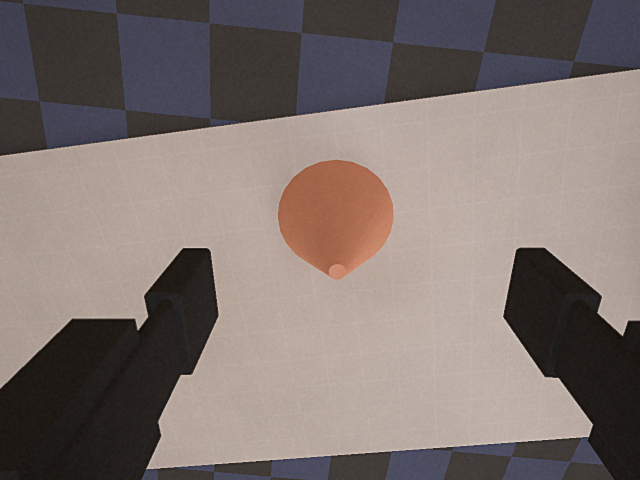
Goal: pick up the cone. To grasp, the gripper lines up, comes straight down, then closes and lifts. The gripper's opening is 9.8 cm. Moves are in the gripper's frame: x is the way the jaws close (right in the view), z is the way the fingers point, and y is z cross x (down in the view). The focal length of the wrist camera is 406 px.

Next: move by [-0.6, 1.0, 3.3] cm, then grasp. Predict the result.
It's held firmly, and lifts cleanly.

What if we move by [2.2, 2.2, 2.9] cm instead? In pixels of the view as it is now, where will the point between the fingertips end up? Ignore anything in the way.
[406, 295]

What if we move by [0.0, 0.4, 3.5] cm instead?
[354, 251]
